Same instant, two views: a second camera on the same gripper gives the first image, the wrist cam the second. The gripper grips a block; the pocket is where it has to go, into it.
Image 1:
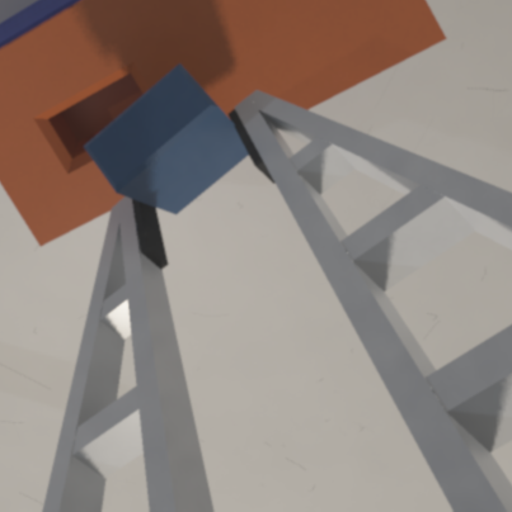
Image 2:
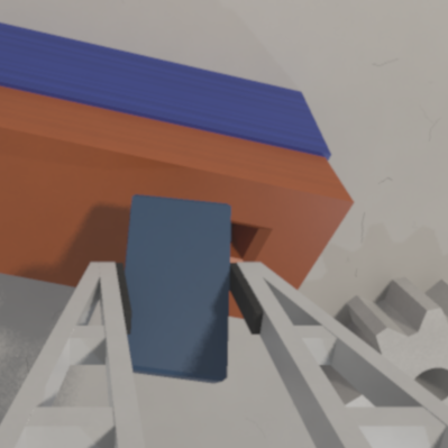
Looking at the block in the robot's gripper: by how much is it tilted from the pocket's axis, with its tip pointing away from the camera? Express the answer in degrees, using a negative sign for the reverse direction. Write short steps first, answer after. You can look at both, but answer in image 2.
If it were straight, the block would be seen about 38° from end-on
It's seen about 69° from end-on
Its tail end leans 69 - 38 = 31° away from the camera, so its tip points towards the camera
Final answer: -31

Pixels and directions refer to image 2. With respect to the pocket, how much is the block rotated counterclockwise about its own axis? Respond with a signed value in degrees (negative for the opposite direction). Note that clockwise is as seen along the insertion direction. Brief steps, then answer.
Across its tip, its midline runs from (135, 200) to (222, 209)
Matched to the pocket, that would run from (136, 197) to (219, 212)
So it's rolled about 13° counterclockwise
Final answer: 13

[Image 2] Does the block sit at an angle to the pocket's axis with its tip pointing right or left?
right

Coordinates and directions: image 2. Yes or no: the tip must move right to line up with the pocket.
yes

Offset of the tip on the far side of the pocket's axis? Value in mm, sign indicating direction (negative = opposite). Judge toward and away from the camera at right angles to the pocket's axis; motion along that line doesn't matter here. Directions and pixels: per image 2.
-20.2

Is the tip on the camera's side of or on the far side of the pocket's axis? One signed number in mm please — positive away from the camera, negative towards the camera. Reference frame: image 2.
-20.2
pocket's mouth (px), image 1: (100, 119)
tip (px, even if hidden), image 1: (201, 164)
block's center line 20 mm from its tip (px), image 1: (172, 143)
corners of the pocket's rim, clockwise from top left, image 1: (46, 121), (130, 74), (155, 116), (71, 162)
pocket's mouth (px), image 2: (211, 241)
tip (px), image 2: (178, 205)
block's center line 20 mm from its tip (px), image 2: (172, 303)
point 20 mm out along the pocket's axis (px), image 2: (228, 305)
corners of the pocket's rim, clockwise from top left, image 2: (177, 216), (261, 233), (243, 265), (163, 249)
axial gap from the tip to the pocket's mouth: 9.9 mm
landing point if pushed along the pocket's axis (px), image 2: (173, 177)
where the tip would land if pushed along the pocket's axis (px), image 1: (197, 147)
